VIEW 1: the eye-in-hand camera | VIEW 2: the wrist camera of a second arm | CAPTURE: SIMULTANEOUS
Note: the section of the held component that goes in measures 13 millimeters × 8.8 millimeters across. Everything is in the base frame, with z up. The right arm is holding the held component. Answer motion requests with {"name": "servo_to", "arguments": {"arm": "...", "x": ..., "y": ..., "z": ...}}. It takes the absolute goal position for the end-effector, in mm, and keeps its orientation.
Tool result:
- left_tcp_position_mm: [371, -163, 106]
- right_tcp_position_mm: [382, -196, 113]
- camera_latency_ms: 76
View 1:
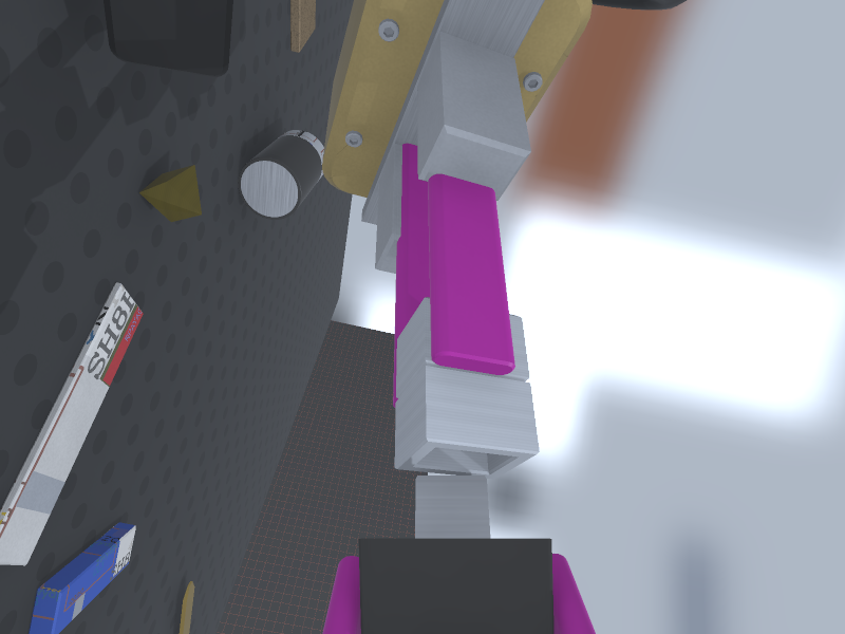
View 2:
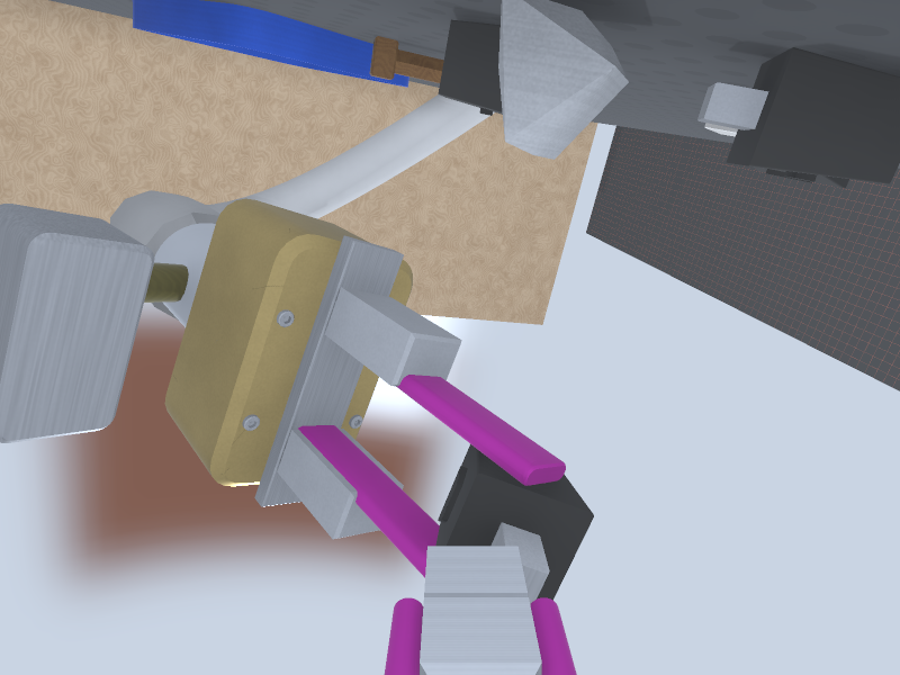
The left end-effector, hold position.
{"name": "servo_to", "arguments": {"arm": "left", "x": 371, "y": -163, "z": 106}}
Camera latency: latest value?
76 ms
